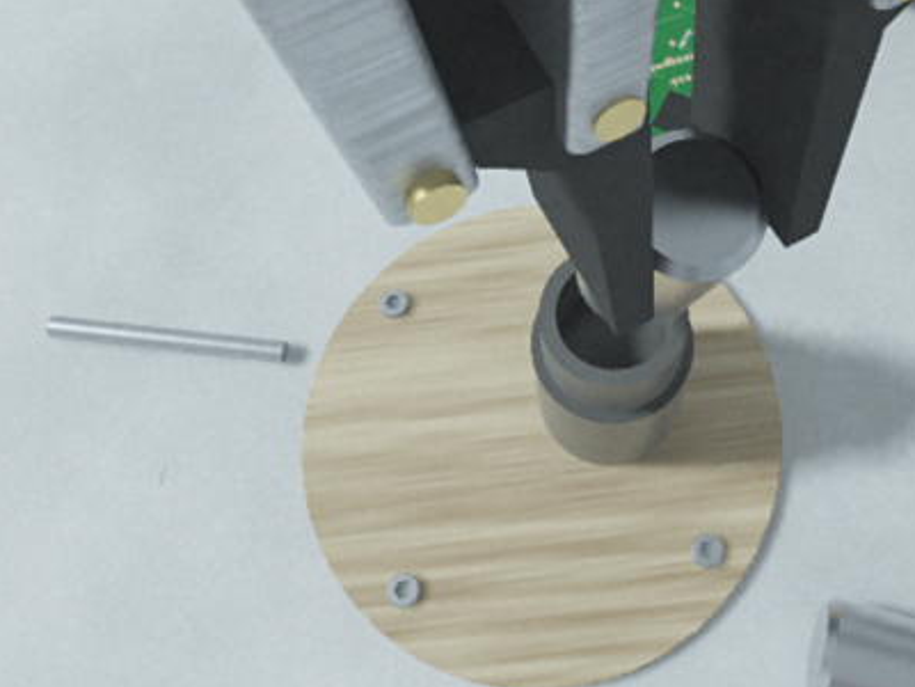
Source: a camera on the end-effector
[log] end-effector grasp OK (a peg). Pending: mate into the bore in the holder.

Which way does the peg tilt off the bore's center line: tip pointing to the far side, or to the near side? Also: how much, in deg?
far side, 10°

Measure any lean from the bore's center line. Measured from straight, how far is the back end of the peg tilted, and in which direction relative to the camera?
10°, toward the camera

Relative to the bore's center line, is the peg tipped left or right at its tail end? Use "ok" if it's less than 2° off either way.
right

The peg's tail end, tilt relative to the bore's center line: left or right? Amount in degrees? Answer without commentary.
right, 9°

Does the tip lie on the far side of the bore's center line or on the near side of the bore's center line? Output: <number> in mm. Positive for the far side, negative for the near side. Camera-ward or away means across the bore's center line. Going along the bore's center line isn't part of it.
2

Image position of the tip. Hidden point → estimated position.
[634, 270]

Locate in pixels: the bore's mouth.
[613, 312]

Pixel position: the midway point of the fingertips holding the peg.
[673, 211]

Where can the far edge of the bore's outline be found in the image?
[618, 258]

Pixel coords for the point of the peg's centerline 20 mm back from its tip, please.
[660, 240]

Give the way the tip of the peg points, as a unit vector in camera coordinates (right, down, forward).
[-0.14, 0.31, 0.94]

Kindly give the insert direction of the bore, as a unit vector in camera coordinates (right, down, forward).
[-0.01, 0.48, 0.88]

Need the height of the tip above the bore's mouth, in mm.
13 mm

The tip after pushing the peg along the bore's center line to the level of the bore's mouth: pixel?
[632, 300]

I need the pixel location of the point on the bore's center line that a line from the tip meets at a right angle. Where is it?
[615, 283]

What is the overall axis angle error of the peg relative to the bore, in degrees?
13°
